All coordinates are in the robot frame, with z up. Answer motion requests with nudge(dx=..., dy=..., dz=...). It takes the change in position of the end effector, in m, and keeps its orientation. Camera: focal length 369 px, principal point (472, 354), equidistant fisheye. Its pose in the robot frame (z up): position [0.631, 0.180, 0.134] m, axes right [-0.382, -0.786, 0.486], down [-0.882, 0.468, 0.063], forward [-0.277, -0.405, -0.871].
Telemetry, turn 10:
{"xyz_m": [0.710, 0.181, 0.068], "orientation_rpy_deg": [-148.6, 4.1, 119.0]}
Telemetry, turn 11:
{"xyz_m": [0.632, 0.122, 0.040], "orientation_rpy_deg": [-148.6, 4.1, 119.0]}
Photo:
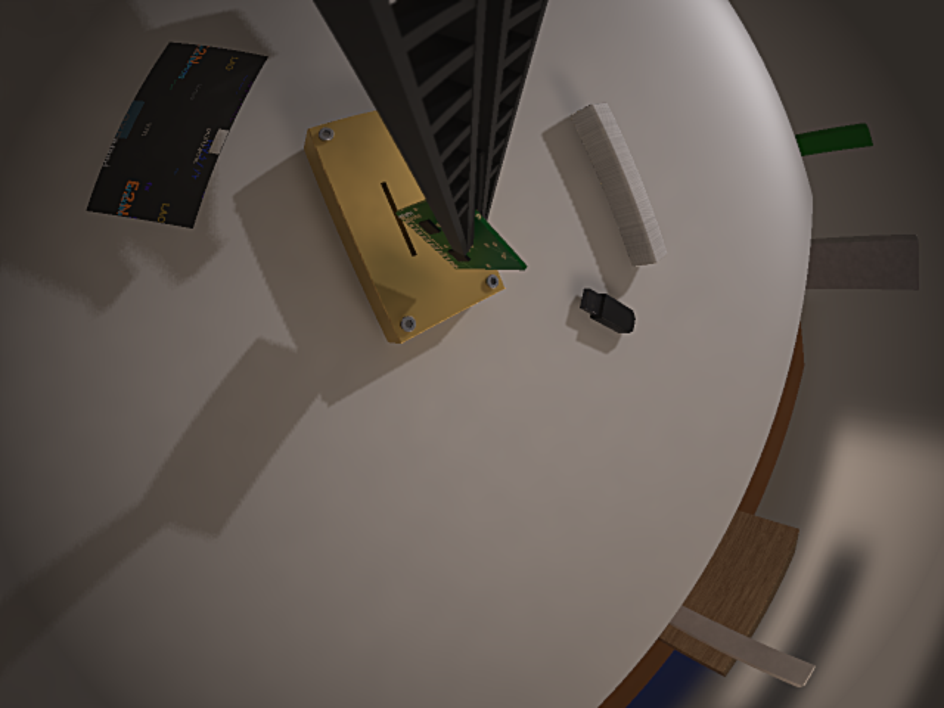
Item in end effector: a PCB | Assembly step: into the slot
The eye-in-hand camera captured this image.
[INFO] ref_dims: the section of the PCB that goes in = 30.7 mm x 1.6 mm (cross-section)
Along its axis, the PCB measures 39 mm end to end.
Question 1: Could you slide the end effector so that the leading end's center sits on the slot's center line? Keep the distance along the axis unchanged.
nudge(dx=0.013, dy=0.002, dz=0.000)

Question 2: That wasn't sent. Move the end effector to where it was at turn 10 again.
nudge(dx=0.078, dy=0.059, dz=0.028)
